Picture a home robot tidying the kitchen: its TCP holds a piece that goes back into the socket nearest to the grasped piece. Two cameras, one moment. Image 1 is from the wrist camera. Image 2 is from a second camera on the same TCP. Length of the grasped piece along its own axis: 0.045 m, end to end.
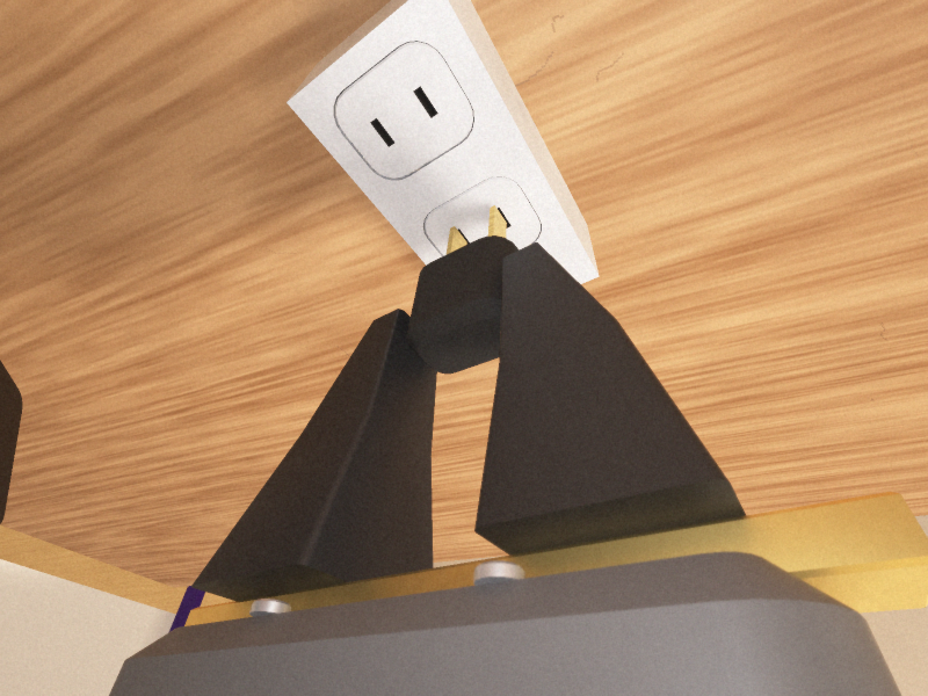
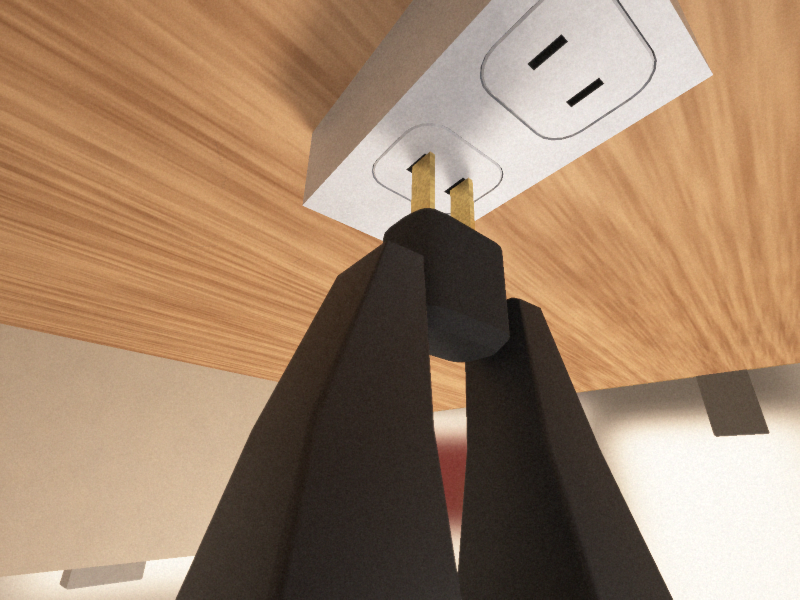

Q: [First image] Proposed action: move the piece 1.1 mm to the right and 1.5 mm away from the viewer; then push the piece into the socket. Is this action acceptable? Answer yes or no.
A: Yes. It's already straight, so go ahead.

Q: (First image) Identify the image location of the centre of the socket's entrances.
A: (482, 228)

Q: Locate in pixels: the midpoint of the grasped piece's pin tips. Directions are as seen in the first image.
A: (478, 224)

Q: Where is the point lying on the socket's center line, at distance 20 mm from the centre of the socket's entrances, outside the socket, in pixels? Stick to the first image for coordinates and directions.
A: (480, 274)

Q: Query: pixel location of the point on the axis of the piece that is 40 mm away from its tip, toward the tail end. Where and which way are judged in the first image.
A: (468, 331)

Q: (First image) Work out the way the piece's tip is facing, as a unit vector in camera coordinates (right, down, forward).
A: [0.07, -0.75, 0.65]

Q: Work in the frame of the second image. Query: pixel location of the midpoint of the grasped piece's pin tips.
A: (442, 172)

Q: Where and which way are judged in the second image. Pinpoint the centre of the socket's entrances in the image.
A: (437, 175)

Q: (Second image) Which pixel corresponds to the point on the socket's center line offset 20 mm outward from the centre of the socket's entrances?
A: (440, 244)

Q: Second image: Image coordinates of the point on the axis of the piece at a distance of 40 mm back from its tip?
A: (444, 324)

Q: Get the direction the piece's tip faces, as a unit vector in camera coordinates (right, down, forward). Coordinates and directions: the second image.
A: [0.04, -0.90, 0.44]

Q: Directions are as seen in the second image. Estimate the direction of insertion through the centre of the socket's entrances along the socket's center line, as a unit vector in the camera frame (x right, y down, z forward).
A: [0.01, -0.91, 0.42]

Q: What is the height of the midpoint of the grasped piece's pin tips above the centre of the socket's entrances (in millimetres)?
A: 0.4 mm

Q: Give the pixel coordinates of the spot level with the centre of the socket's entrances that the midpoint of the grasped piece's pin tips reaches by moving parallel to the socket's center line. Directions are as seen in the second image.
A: (442, 171)

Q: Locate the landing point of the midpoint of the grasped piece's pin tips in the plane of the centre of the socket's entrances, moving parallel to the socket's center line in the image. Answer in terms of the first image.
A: (478, 224)

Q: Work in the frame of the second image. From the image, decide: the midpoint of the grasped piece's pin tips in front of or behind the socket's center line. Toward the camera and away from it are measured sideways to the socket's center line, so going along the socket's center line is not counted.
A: In front

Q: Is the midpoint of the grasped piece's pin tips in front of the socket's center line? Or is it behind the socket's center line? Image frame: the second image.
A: In front
